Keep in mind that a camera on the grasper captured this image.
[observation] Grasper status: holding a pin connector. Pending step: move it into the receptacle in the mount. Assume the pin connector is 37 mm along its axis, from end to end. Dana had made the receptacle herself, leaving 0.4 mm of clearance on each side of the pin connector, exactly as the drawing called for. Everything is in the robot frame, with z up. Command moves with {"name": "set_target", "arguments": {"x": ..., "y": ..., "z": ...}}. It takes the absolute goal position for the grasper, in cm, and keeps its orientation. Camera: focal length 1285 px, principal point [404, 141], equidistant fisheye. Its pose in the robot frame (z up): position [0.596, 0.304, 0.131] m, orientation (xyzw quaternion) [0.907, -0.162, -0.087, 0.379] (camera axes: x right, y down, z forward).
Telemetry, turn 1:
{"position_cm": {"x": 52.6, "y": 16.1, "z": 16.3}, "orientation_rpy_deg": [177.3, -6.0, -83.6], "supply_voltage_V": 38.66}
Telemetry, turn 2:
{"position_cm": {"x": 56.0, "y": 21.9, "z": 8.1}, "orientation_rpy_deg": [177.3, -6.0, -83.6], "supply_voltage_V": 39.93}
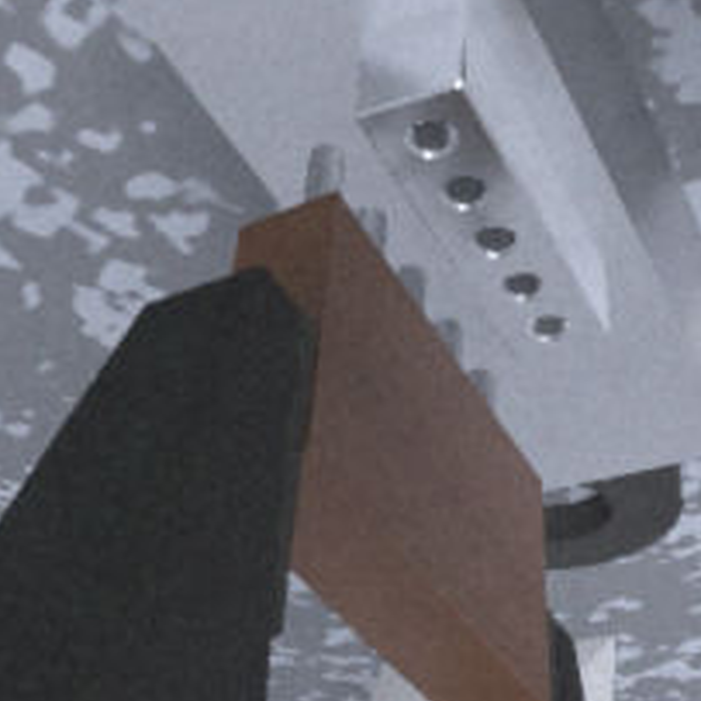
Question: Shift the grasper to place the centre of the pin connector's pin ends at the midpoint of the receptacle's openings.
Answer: {"name": "set_target", "arguments": {"x": 56.7, "y": 21.3, "z": 7.4}}
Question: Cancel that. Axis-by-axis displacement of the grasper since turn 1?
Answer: {"x": 3.4, "y": 5.8, "z": -8.2}
